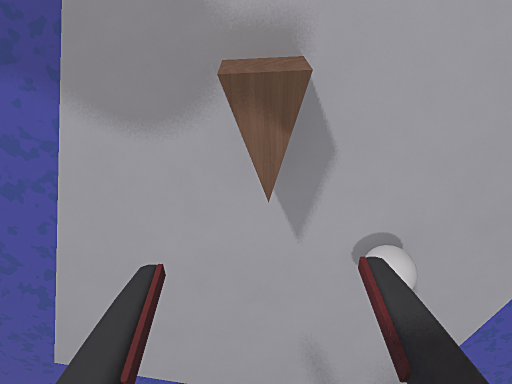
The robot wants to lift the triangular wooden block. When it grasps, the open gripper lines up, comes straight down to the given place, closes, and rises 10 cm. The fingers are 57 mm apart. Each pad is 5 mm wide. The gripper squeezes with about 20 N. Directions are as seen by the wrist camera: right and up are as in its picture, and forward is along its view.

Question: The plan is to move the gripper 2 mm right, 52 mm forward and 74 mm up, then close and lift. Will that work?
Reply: Yes.

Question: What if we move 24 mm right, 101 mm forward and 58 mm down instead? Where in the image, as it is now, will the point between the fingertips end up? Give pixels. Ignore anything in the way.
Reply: [298, 325]

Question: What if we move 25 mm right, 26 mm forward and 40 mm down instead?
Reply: [327, 356]
